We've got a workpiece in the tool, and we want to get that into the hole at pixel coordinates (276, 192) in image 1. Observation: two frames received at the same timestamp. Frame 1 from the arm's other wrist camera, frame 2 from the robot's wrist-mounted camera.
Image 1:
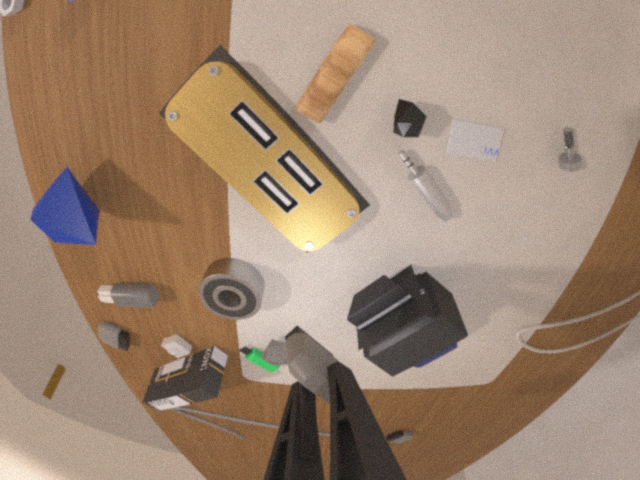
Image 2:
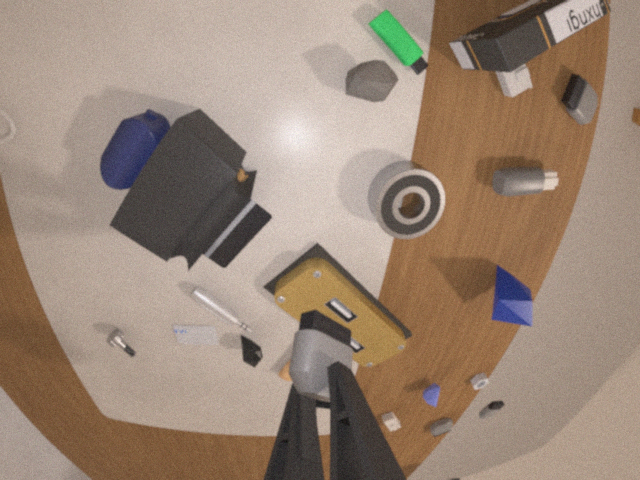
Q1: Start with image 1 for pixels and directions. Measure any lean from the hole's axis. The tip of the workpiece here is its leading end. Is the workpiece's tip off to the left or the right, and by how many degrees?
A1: The left, 8°
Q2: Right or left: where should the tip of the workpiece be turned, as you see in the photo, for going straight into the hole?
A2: right
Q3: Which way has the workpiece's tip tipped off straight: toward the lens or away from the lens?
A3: Away from the lens, by 20°.
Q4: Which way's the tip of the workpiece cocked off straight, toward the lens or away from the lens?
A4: Away
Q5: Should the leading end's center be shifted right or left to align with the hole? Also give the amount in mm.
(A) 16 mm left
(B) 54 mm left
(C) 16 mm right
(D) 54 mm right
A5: A
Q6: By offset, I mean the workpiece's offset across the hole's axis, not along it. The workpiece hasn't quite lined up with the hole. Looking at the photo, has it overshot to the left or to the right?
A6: It has overshot to the right.
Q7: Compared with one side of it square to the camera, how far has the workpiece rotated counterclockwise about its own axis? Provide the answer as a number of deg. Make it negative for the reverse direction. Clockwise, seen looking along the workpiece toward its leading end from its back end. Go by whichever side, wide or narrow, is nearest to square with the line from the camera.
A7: +27
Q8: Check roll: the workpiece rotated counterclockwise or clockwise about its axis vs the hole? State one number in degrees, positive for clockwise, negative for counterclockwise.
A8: 0
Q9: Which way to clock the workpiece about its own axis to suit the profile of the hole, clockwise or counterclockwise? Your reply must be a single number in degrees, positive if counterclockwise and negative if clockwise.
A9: 0
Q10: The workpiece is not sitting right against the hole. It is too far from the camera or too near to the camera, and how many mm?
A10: Too far from the camera, by 45 mm.
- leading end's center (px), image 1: (309, 345)
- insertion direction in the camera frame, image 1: [-0.04, -0.52, 0.85]
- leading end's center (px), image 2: (327, 322)
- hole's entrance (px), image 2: (341, 310)
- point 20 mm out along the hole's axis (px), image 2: (345, 335)
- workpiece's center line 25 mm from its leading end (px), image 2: (320, 384)
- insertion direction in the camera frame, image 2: [-0.04, -0.52, 0.85]
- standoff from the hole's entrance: 52 mm
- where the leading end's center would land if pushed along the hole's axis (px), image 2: (320, 248)
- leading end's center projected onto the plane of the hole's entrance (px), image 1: (306, 270)
